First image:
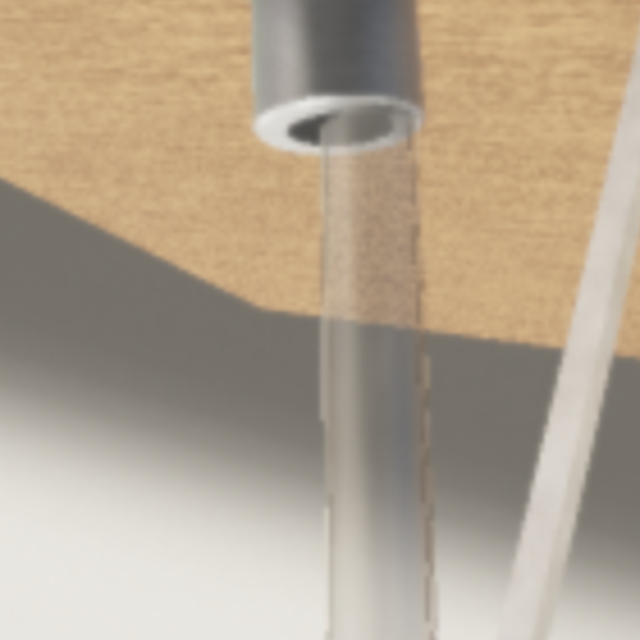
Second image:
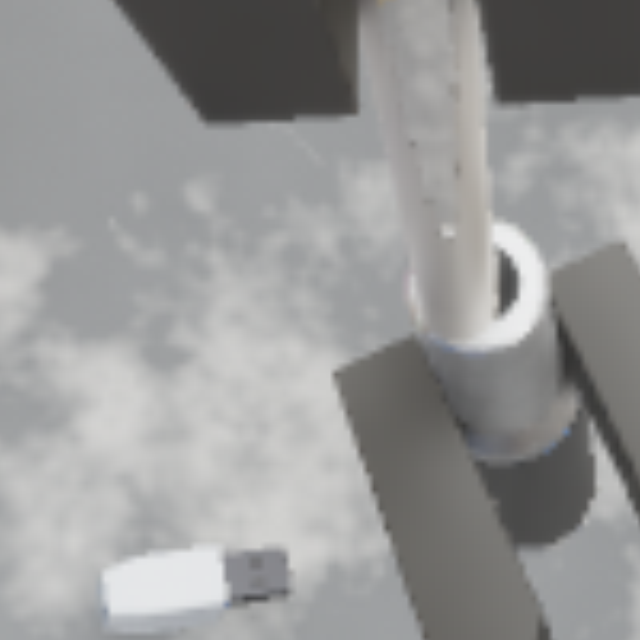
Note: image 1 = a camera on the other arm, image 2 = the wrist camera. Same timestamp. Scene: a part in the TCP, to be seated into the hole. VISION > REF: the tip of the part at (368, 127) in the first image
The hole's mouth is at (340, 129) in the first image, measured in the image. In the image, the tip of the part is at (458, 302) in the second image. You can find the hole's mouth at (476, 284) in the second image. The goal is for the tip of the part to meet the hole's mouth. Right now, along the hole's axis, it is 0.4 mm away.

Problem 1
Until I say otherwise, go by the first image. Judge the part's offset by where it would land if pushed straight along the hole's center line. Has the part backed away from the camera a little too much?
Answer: No
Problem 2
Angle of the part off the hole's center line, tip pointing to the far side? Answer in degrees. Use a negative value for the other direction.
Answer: 3
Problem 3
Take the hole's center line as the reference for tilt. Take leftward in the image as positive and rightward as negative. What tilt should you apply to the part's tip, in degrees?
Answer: 2°
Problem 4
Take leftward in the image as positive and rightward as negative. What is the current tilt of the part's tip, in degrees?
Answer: -2°
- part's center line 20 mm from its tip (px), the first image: (376, 418)
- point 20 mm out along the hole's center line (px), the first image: (354, 421)
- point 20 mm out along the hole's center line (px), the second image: (457, 214)
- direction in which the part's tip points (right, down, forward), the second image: [-0.04, 0.34, 0.94]
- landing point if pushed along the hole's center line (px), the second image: (458, 304)
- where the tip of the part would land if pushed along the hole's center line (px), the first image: (368, 122)
